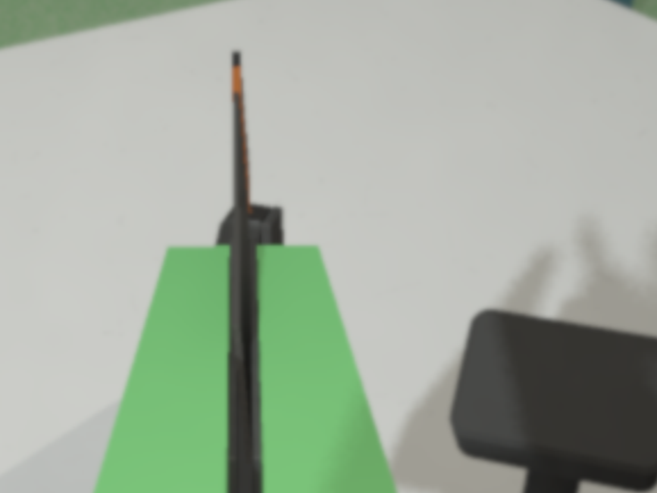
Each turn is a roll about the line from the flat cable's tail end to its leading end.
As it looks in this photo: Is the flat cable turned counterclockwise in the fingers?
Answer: yes
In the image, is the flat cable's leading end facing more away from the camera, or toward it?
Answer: away
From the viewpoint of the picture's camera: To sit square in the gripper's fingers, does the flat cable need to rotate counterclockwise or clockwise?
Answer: clockwise
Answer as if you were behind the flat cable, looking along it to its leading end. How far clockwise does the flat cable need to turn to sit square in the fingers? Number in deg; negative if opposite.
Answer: 4
